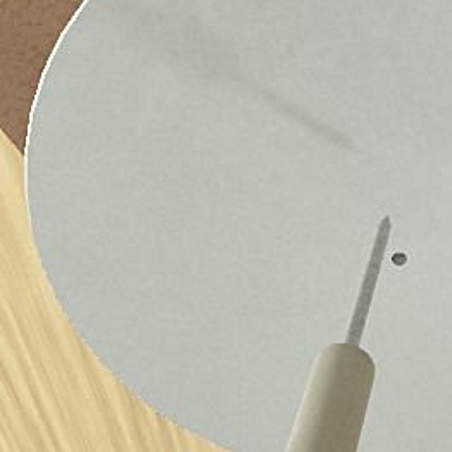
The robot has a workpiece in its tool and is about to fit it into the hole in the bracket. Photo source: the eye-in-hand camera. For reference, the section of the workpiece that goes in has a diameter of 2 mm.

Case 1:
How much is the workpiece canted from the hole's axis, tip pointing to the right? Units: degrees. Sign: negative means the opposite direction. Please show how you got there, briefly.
Tip at (387, 216)
50 mm back along its center line: (330, 419)
If it were straight, that would be at (378, 428)
The difference has a component of 48.5 px to the left
At about 8.78 px/mm, that's 48.5 / 8.78 = 5.5 mm
Its rear end leans asin(5.5 / 50) = 6° that way, so its tip points to the right
Answer: 6
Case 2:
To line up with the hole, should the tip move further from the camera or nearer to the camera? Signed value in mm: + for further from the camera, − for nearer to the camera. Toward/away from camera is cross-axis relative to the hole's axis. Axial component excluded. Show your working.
Tip at (387, 216), hole at (399, 259)
Gap along the axis ≈ 13.5 mm
Pushed straight in, it lands at (389, 175)
Its miss has a component of 83.6 px nearer to the camera
Scale that way ≈ 5.54 px/mm
Offset = 83.6 / 5.54 = 15.1 mm
Answer: 15.1
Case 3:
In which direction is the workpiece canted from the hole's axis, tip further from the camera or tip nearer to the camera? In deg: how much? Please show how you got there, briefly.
If it were straight, the workpiece would be seen about 29° from end-on
It's seen about 28° from end-on
Its rear end leans 29 - 28 = 1° nearer to the camera, so its tip points further from the camera
Answer: 1° further
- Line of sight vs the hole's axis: 31°
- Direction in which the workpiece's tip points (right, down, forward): [0.14, -0.58, 0.80]
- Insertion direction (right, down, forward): [0.03, -0.60, 0.80]
